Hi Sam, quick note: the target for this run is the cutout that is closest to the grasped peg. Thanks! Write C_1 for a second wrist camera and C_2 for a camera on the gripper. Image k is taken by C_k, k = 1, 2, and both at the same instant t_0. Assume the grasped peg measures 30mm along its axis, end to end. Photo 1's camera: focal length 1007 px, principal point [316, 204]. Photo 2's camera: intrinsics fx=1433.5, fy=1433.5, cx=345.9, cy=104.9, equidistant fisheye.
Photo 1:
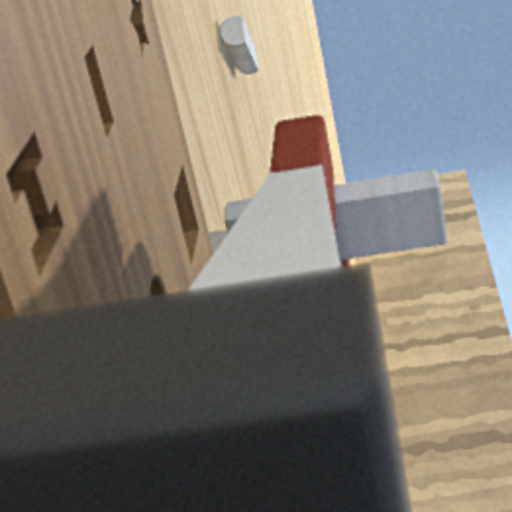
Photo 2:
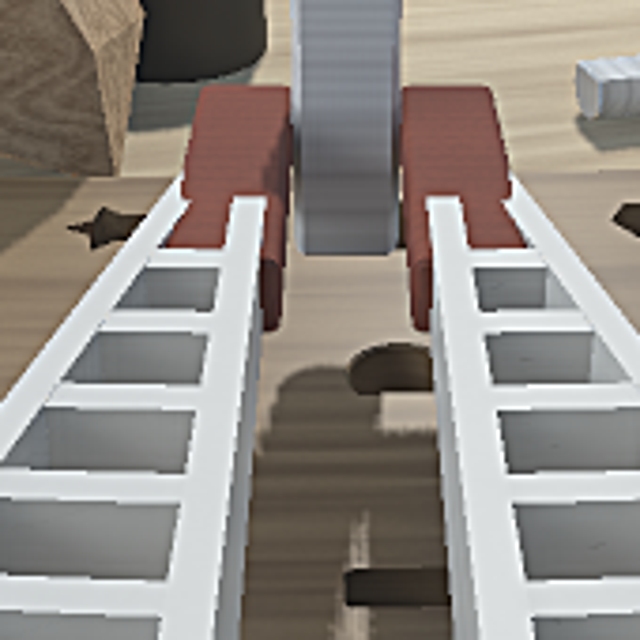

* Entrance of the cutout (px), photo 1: [161, 315]
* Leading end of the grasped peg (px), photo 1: [232, 239]
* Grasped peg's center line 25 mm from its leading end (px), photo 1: [407, 211]
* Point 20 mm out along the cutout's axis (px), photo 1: [306, 293]
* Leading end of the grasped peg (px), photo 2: [346, 242]
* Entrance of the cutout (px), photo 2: [402, 373]
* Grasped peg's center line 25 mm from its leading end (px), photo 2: [346, 13]
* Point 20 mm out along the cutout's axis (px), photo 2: [406, 198]
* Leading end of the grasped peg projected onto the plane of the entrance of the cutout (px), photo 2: [346, 326]
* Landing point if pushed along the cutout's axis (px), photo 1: [161, 250]
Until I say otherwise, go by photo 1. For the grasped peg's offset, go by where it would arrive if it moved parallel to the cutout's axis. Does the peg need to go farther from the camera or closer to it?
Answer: Closer to the camera, by 5 mm.
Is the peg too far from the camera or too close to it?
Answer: Too far from the camera, by 5 mm.
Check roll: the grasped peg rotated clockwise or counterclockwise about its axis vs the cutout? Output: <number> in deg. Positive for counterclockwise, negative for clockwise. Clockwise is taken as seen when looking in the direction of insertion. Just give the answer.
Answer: -2
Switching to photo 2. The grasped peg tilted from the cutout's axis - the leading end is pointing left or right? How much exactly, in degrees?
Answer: 0 deg
